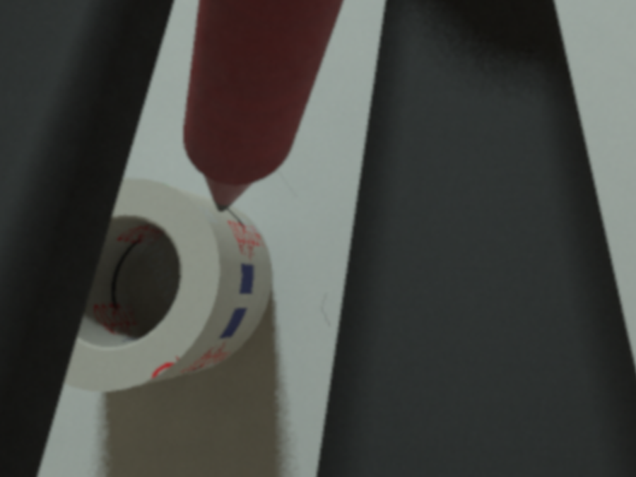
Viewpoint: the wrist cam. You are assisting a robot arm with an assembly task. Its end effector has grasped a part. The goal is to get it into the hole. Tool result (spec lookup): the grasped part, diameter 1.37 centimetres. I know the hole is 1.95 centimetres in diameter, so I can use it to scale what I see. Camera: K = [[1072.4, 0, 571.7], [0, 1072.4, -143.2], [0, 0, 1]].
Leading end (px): (221, 207)
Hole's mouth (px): (118, 281)
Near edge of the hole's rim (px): (177, 289)
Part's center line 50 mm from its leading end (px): (253, 73)
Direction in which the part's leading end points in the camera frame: [-0.32, 0.55, 0.77]
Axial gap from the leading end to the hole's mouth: 19.0 mm
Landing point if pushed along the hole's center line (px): (251, 216)
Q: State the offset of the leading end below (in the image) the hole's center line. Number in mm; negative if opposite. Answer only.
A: -12.5
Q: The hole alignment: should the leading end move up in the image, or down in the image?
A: Down
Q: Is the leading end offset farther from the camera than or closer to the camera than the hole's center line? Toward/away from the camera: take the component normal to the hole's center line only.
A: Closer
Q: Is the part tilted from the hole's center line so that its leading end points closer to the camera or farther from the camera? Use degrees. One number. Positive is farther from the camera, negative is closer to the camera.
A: 15
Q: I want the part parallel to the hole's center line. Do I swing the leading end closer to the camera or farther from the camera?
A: Closer
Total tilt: 21°
